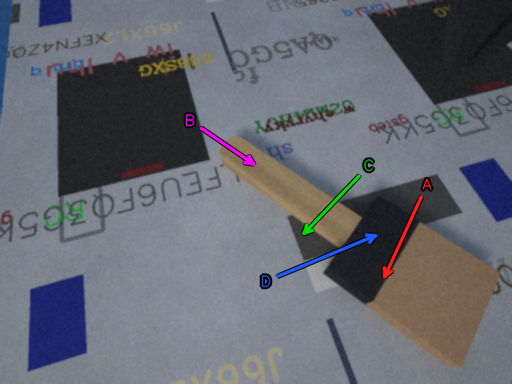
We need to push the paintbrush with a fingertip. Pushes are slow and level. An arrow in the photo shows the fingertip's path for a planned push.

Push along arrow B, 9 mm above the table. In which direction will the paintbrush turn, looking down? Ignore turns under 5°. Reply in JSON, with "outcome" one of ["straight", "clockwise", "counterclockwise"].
{"outcome": "straight"}
